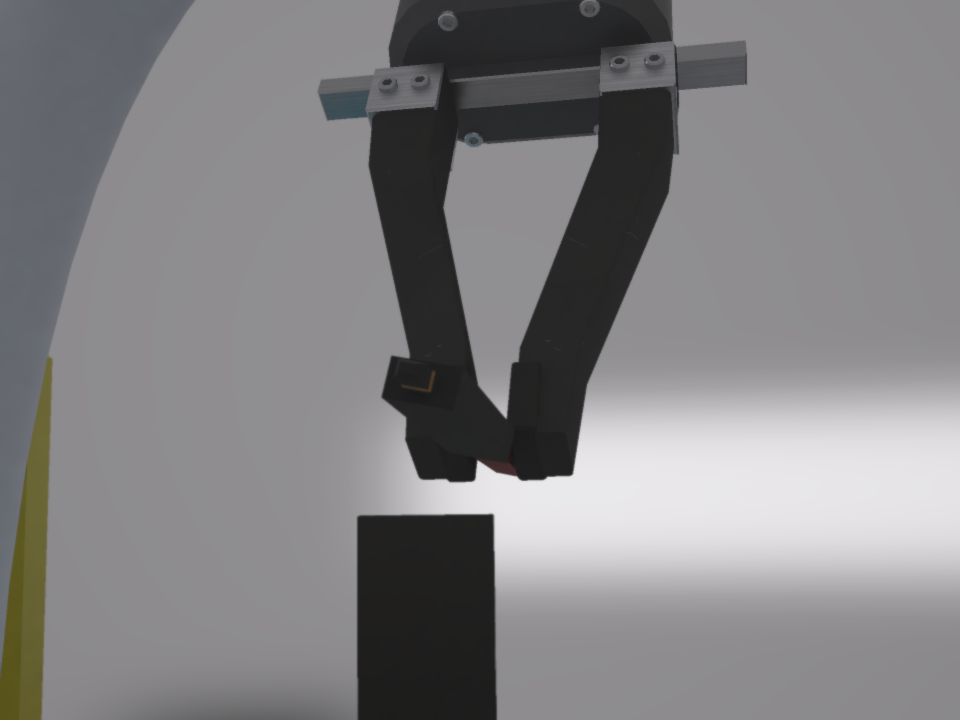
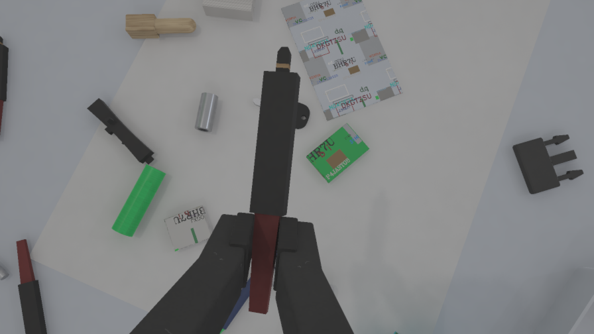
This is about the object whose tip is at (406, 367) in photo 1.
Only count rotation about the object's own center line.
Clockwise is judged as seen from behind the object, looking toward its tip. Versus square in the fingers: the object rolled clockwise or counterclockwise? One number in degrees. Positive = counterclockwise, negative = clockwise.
+12
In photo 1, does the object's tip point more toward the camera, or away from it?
Toward
